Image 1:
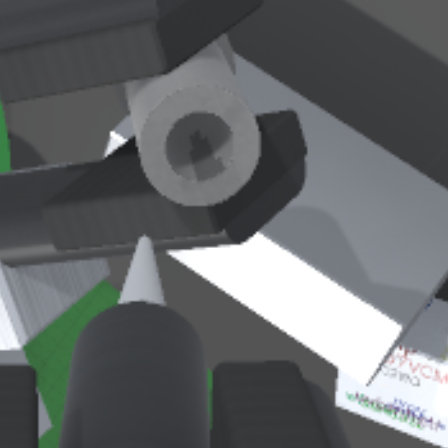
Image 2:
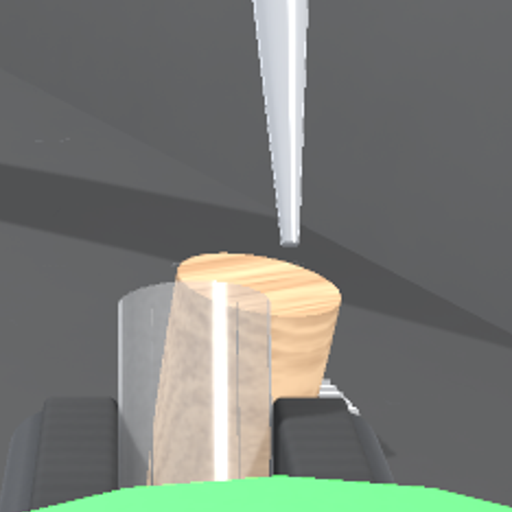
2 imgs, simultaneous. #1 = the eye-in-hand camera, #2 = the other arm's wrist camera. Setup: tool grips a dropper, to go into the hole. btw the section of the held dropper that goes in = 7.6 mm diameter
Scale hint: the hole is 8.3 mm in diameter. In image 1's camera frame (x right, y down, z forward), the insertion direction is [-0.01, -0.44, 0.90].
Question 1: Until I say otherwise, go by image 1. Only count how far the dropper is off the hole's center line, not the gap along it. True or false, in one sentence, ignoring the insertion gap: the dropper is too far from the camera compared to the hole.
True, it is too far from the camera.
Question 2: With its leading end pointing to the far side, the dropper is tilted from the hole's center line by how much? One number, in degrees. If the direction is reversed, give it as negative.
1
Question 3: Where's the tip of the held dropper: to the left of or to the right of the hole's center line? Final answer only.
left
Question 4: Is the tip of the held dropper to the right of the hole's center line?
no
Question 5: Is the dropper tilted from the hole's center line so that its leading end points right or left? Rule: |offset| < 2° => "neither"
right
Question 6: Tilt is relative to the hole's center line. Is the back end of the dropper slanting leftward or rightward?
It slants leftward.
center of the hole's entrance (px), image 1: (199, 146)
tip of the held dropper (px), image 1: (144, 242)
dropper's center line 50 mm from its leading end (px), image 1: (137, 399)
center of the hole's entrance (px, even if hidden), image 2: (193, 306)
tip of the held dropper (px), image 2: (290, 244)
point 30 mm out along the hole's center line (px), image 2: (191, 15)
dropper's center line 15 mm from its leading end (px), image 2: (283, 81)
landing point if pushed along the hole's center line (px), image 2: (290, 271)
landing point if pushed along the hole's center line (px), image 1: (143, 235)
